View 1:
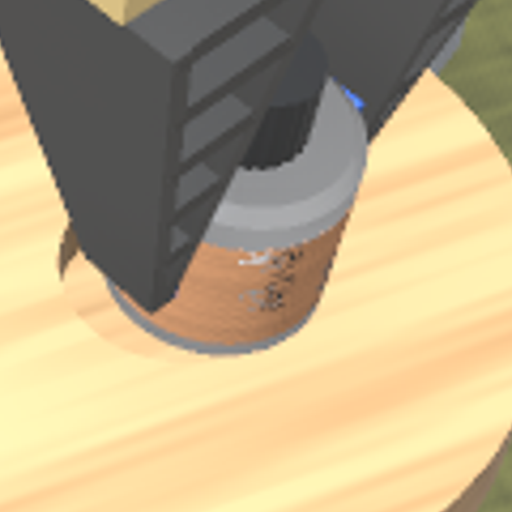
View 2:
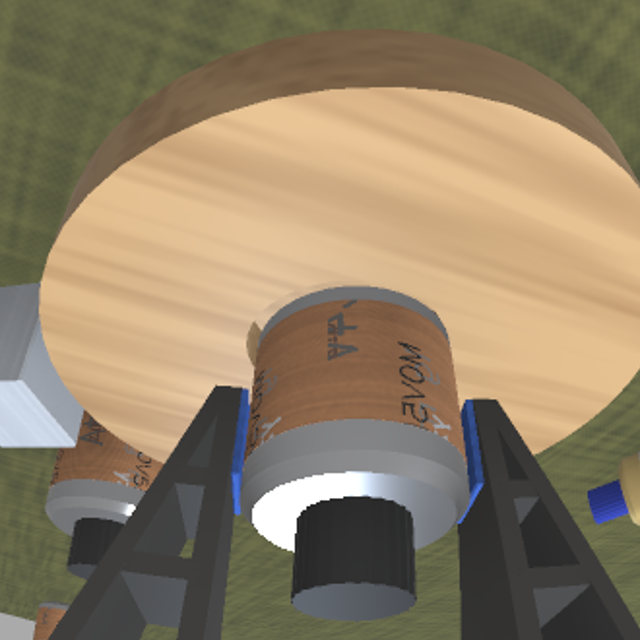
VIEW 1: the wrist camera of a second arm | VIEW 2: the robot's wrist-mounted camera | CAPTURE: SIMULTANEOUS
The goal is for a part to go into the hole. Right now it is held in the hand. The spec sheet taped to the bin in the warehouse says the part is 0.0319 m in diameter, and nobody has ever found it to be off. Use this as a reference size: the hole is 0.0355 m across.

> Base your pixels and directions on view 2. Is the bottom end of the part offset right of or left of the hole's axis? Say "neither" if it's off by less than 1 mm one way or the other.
right
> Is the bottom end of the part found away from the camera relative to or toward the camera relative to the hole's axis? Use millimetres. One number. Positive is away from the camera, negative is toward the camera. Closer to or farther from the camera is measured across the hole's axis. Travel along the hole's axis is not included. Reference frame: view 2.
-6.0
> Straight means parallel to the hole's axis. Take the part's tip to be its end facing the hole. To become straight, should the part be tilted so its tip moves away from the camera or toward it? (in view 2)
It should be tilted so its tip moves toward the camera.
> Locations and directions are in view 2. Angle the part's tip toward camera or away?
toward
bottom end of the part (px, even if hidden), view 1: [210, 271]
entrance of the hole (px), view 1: [179, 263]
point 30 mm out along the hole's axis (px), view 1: [193, 124]
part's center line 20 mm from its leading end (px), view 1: [233, 182]
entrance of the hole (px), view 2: [345, 348]
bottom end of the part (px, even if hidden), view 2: [353, 346]
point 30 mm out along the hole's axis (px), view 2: [352, 503]
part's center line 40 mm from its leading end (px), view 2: [354, 573]
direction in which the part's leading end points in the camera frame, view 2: [0.08, -0.63, 0.77]
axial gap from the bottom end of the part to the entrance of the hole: 4.3 mm
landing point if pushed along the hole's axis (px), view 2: [352, 326]
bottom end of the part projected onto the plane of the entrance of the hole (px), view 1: [208, 289]
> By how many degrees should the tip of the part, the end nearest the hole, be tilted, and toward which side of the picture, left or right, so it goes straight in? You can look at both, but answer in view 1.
5° to the right
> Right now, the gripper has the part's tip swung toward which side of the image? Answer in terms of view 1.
Left
